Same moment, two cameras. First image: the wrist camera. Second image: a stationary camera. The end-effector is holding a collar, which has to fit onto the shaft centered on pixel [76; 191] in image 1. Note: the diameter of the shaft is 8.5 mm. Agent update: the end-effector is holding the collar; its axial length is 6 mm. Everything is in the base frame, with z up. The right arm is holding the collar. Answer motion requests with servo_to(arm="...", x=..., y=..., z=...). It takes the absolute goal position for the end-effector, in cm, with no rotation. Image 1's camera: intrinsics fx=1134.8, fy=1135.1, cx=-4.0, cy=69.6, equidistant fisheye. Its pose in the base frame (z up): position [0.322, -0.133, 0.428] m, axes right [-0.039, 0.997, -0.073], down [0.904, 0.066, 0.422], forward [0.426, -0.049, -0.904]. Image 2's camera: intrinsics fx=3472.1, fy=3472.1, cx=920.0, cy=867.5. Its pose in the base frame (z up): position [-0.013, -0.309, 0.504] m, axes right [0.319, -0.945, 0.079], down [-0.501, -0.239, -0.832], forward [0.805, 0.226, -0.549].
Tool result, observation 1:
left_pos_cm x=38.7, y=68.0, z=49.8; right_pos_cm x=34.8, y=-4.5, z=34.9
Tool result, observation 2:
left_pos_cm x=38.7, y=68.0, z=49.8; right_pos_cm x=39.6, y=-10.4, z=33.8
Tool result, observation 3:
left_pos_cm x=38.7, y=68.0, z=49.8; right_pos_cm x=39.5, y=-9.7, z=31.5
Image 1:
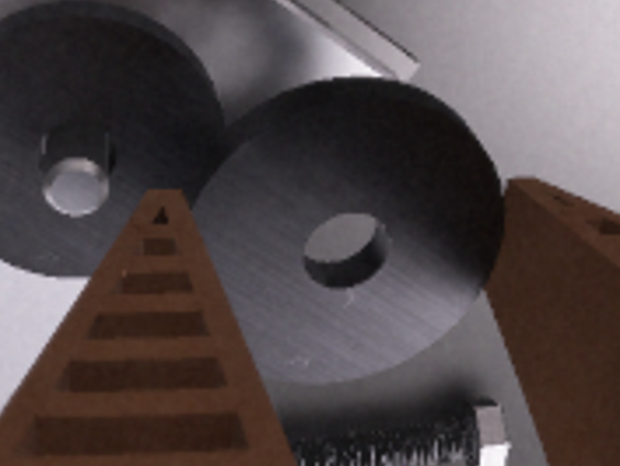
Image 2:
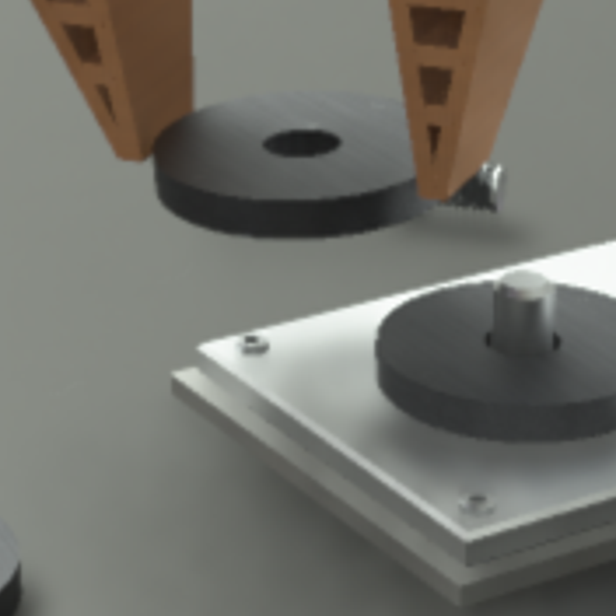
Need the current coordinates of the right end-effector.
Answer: x=39.5, y=-9.7, z=31.5

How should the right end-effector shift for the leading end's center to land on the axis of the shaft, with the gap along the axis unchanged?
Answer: servo_to(arm="right", x=39.7, y=-12.9, z=31.5)

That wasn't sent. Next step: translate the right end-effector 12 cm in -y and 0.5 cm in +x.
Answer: servo_to(arm="right", x=40.0, y=-21.7, z=31.5)
